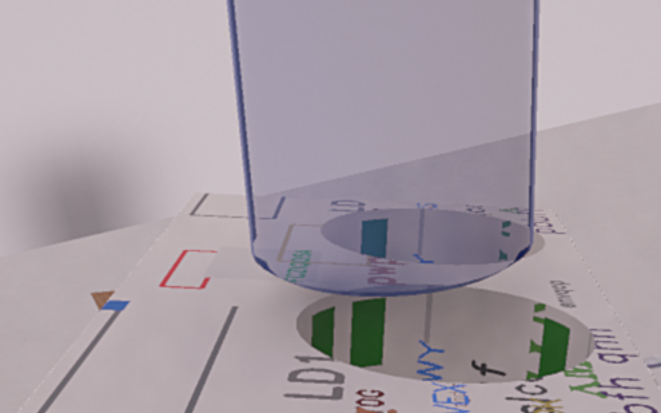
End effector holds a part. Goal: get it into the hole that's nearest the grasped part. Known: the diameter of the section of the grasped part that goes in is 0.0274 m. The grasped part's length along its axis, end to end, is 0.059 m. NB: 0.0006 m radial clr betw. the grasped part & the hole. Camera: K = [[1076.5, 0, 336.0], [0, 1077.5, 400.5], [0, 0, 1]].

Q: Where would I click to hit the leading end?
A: (391, 249)
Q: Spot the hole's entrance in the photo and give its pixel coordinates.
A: (444, 327)
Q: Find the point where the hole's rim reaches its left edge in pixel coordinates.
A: (297, 318)
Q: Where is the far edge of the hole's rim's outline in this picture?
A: (443, 285)
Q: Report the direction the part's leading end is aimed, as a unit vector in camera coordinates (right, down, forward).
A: [0.06, 0.89, 0.46]
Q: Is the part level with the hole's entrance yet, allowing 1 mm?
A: no
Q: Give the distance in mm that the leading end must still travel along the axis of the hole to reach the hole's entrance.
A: 6.3 mm
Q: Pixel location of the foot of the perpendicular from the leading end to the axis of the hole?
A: (449, 264)
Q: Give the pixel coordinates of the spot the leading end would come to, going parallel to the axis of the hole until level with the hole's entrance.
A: (388, 310)
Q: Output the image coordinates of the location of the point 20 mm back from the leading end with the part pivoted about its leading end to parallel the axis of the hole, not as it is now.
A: (404, 34)
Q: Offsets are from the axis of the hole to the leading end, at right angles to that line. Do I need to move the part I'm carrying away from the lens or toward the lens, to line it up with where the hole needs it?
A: I need to move it toward the lens.
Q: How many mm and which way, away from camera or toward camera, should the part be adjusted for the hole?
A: 4.2 mm toward the camera.
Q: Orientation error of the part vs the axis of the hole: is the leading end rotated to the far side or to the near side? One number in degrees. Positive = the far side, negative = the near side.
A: 4.9
